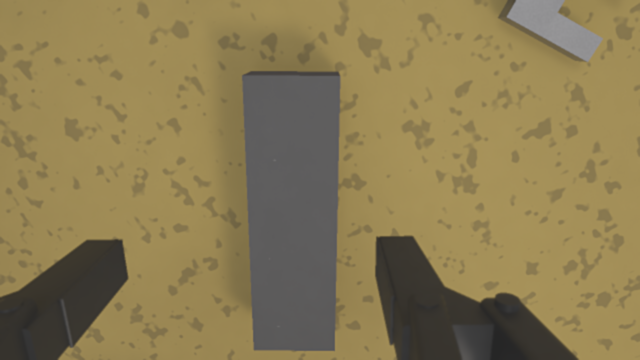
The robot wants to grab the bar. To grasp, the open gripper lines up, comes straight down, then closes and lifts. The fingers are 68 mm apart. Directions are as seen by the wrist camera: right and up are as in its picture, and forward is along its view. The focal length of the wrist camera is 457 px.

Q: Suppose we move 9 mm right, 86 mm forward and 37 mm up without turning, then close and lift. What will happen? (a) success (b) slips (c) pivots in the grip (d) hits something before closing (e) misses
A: a

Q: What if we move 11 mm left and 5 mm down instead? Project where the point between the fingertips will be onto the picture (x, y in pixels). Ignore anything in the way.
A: [210, 275]

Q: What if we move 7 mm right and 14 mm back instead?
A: [269, 267]
